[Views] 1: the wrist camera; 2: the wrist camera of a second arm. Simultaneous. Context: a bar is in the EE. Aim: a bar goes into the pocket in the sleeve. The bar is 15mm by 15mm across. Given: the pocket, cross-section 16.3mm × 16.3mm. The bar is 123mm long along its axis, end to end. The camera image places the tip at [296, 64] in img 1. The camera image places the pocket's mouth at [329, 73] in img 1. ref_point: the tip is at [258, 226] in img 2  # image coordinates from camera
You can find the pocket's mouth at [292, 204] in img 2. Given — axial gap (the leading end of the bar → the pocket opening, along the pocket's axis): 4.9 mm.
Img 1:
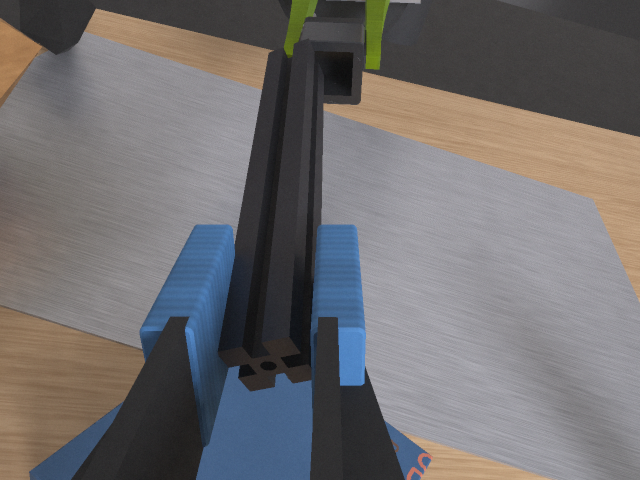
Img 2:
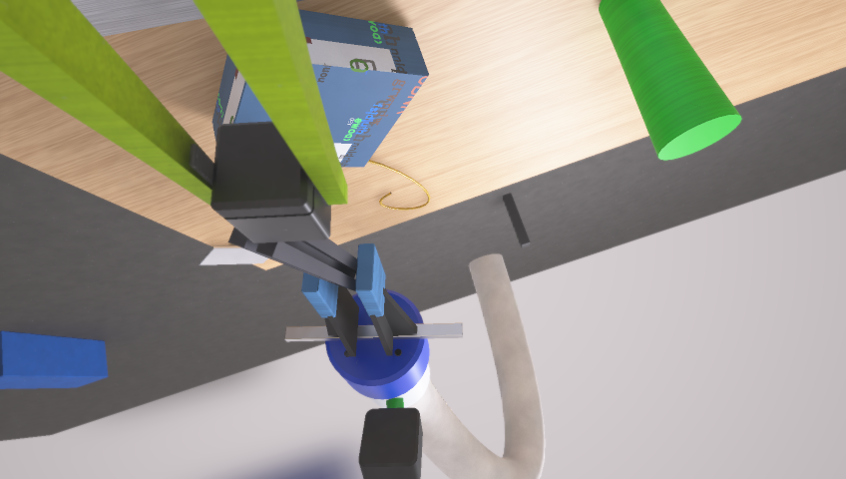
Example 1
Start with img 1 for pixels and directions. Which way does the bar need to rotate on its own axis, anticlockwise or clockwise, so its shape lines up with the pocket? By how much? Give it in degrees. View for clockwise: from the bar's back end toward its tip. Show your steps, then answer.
Across its tip, its midline runs from [277, 71] to [316, 57]
Matched to the pocket, that would run from [275, 64] to [318, 65]
So it's rolled about 21° anticlockwise
=> clockwise, 21°
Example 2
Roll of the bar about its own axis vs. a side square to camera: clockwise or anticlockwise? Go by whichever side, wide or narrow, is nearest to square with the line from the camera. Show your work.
Across its tip, its midline runs from [277, 71] to [316, 57]
Square to the camera, that would run from [275, 62] to [318, 67]
So it's rolled about 27° anticlockwise
=> anticlockwise
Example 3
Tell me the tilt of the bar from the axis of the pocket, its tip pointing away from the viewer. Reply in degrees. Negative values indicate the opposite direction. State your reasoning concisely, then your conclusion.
Tip at [296, 64]
50 mm back along its center line: [289, 146]
If it were straight, that would be at [278, 130]
The difference has a component of 14.9 px away from the viewer
At about 3.13 px/mm, that's 14.9 / 3.13 = 4.8 mm
Its back end leans asin(4.8 / 50) = 6° that way, so its tip points toward the viewer
=> -6
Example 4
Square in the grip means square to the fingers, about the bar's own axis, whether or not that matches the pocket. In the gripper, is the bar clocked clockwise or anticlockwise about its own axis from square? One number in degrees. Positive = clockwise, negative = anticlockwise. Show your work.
Across its tip, its midline runs from [277, 71] to [316, 57]
Square in the fingers, that would run from [275, 64] to [318, 64]
So it's rolled about 20° anticlockwise
=> -20
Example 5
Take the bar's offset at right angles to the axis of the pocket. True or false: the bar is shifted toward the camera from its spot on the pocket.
True
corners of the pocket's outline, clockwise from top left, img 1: [307, 50], [353, 52], [351, 96], [307, 94]
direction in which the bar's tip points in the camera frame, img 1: [0.01, -0.70, 0.71]
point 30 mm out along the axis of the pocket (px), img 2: [315, 234]
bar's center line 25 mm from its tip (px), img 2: [287, 241]
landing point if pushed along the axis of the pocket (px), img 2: [253, 221]
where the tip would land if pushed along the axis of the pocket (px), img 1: [298, 59]
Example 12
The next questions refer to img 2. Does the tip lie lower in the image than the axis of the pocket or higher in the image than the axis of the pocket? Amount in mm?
lower, 5.3 mm
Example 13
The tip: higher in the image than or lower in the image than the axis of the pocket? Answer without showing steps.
lower
